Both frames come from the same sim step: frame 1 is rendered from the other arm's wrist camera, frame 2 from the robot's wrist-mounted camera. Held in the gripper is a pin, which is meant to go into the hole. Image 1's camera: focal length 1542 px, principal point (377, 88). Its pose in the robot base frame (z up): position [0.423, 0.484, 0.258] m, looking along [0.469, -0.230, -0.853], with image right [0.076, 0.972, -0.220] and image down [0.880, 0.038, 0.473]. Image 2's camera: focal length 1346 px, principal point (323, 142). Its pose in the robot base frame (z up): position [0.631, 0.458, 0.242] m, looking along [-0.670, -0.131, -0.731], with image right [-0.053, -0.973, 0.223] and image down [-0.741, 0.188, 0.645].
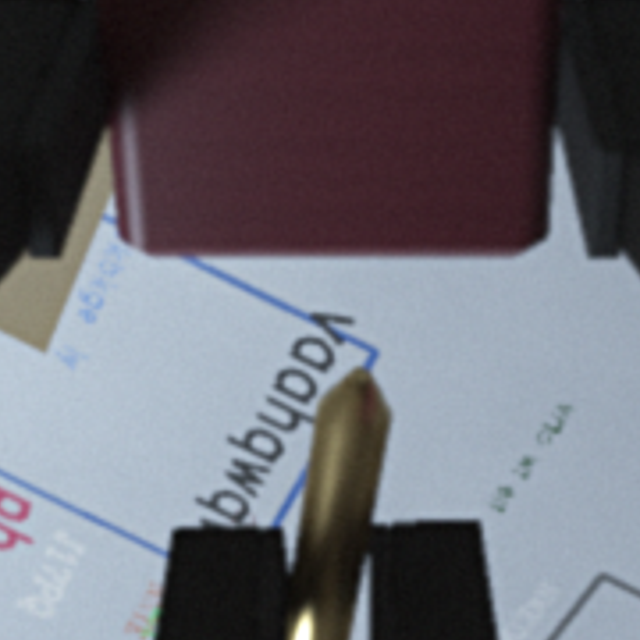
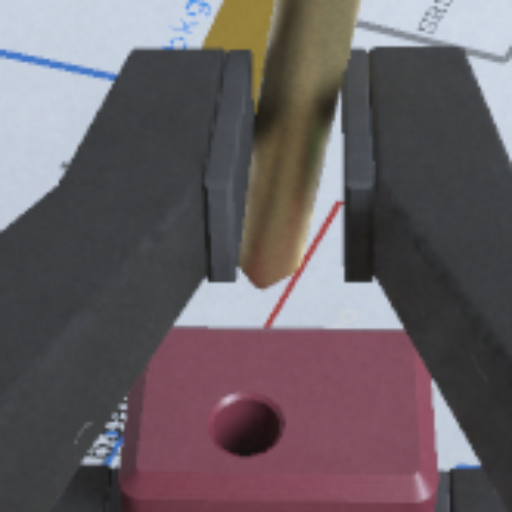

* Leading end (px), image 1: (361, 374)
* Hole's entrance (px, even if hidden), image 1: (379, 217)
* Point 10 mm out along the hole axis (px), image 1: (379, 309)
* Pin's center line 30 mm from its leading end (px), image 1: (323, 592)
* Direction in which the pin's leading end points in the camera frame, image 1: [0.14, -0.88, -0.46]
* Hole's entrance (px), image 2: (246, 424)
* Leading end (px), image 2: (261, 281)
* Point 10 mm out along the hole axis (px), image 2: (244, 373)
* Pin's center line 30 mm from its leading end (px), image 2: (302, 76)
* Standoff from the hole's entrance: 20.9 mm
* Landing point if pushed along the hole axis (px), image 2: (262, 392)
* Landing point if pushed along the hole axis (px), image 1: (359, 192)
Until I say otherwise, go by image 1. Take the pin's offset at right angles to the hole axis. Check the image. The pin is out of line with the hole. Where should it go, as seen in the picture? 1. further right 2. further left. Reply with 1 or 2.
1
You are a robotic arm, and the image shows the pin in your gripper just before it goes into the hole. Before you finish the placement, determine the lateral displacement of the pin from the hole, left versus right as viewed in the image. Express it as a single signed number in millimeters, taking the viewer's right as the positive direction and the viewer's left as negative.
-1.8 mm
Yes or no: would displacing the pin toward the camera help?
Yes
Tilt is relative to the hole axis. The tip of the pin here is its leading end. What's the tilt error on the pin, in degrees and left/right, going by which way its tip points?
8° right
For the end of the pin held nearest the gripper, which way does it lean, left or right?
left
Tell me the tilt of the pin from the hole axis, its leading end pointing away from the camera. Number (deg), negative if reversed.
-2
